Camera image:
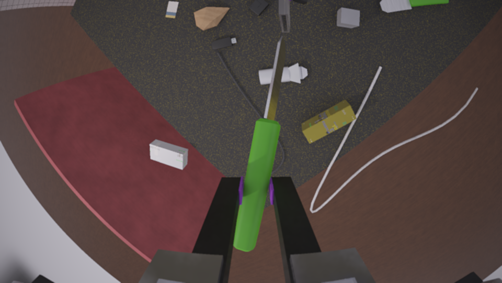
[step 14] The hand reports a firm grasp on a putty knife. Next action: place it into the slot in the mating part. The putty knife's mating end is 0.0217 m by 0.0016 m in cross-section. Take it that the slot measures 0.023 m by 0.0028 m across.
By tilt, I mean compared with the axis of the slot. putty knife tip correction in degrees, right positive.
-7.7

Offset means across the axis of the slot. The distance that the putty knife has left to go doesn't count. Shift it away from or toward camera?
Away

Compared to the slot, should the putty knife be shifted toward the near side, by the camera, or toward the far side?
Toward the far side, 5 mm.

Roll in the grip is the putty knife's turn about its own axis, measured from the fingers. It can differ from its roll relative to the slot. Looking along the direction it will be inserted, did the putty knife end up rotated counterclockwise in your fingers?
Yes
